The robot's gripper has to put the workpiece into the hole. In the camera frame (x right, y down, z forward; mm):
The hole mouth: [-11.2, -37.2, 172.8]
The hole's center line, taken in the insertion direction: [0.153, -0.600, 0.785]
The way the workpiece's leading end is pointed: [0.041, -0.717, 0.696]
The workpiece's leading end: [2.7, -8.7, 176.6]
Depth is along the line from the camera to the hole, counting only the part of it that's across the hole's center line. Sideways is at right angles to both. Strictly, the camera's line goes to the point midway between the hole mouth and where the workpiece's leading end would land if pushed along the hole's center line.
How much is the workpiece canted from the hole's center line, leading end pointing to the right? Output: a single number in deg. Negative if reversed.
-8.6
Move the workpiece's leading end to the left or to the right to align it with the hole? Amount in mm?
left, 22.7 mm
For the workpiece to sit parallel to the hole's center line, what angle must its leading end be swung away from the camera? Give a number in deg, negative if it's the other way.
6.2
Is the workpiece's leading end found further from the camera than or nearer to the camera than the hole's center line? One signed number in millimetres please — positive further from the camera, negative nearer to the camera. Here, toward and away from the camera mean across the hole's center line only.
19.1
